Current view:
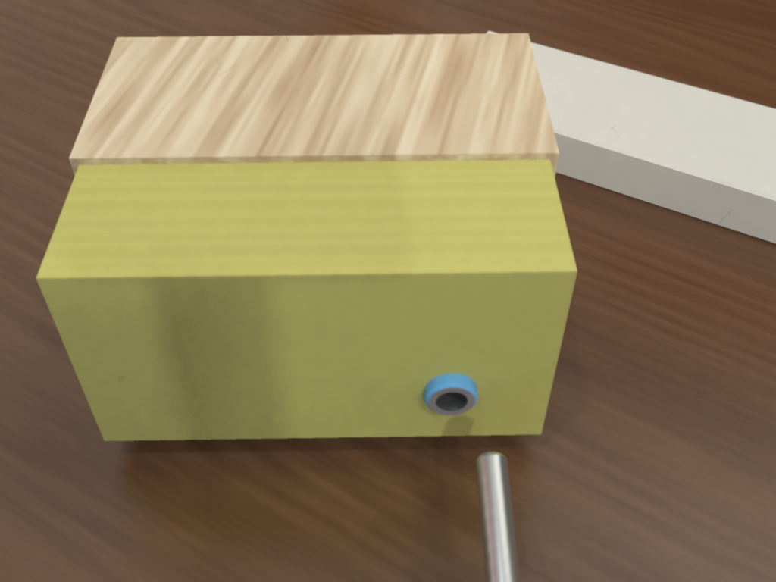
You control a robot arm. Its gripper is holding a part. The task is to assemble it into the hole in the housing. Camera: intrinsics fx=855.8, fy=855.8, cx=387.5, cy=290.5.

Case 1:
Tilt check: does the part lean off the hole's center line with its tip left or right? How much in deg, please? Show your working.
Tip at (490, 455)
10 mm back along its center line: (498, 533)
If it were straight, that would be at (499, 526)
The difference has a component of 1.5 px left
At about 8.28 px/mm, that's 1.5 / 8.28 = 0.2 mm
Its tail end leans asin(0.2 / 10) = 1° that way, so its tip points right
=> Right, 1°
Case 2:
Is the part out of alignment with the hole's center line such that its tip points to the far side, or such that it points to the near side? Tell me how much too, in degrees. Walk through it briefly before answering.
If it were straight, the part would be seen about 57° from end-on
It's seen about 70° from end-on
Its tail end leans 70 - 57 = 13° to the far side, so its tip points to the near side
=> Near side, 13°
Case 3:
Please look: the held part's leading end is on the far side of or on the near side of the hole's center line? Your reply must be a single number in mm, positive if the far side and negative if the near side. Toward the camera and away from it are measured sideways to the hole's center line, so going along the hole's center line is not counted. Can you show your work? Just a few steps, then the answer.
Tip at (490, 455), hole at (451, 401)
Gap along the axis ≈ 10.5 mm
Pushed straight in, it lands at (483, 390)
Its miss has a component of 8.2 px to the near side
Scale that way ≈ 4.37 px/mm
Offset = 8.2 / 4.37 = 1.9 mm
=> -1.9
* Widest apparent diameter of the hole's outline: 32 px
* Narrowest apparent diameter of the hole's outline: 19 px
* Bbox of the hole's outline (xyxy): [435, 391, 467, 411]
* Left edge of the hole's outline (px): (435, 402)
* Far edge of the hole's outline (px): (452, 410)
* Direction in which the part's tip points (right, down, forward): [-0.03, -0.86, 0.51]
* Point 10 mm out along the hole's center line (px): (457, 463)
